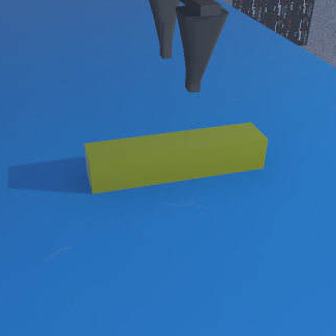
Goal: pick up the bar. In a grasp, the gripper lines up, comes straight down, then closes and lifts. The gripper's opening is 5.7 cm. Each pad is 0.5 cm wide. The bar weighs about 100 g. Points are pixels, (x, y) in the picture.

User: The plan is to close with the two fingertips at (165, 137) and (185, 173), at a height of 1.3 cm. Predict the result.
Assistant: It's held firmly, and lifts cleanly.
